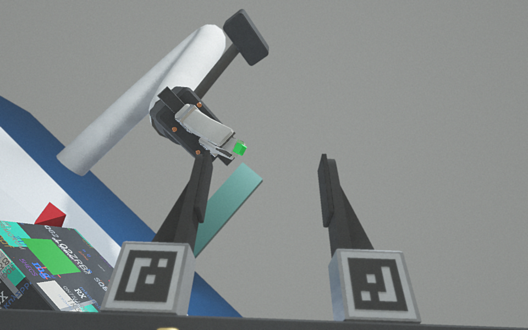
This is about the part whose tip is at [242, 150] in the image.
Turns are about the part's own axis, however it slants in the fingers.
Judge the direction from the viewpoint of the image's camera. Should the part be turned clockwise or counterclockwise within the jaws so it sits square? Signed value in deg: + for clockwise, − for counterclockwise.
16
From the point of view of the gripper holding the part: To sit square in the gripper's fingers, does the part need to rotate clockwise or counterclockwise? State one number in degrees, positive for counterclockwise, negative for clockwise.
16
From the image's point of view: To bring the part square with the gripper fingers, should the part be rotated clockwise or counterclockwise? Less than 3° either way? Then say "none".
clockwise
